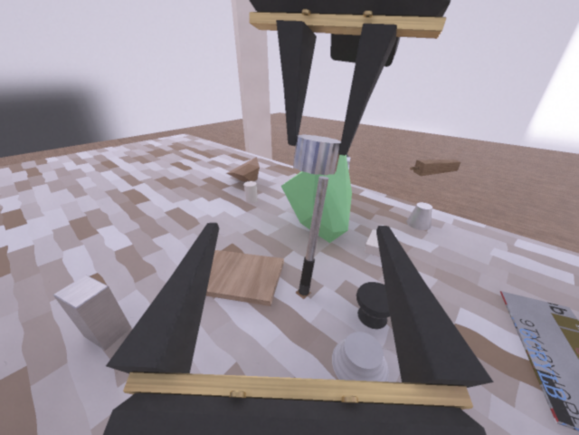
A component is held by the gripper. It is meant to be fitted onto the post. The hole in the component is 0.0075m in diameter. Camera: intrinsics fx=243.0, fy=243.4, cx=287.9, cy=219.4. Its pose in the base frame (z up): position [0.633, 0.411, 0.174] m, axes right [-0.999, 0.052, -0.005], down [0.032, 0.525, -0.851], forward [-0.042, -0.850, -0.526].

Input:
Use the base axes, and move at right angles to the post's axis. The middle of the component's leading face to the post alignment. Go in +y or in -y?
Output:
+y
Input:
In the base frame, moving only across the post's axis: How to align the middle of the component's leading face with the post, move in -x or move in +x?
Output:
-x
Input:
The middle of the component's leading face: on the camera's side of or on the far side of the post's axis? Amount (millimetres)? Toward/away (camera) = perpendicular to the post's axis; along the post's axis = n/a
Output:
Unclear from this view: somewhere between 3.0 mm to the camera's side and 10.0 mm to the far side. A closer look or another angle would help.
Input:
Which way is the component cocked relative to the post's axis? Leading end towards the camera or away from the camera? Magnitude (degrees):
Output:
1 deg away
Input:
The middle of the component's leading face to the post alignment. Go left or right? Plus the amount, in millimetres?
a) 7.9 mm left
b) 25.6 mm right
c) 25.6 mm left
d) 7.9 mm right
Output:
d
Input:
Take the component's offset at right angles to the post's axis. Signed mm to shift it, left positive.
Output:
-7.9 mm
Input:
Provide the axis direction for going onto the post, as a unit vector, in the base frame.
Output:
[0.12, 0.11, -0.99]
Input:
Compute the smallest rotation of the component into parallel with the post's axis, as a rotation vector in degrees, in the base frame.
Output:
[1, 1, 0]
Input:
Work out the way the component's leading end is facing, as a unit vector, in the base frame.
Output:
[0.13, 0.09, -0.99]
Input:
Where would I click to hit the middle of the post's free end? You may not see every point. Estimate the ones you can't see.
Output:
[323, 177]
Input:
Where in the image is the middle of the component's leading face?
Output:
[314, 168]
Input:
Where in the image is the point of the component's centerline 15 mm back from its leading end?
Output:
[317, 147]
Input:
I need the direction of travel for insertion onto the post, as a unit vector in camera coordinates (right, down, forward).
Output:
[-0.11, 0.90, 0.42]
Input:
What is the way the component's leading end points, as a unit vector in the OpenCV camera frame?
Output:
[-0.12, 0.89, 0.44]
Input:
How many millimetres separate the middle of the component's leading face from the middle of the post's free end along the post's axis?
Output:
4.9 mm
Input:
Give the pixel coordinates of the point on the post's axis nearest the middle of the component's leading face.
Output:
[325, 170]
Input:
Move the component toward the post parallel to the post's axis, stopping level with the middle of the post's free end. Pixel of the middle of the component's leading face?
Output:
[313, 175]
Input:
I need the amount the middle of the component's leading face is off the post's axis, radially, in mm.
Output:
8.3
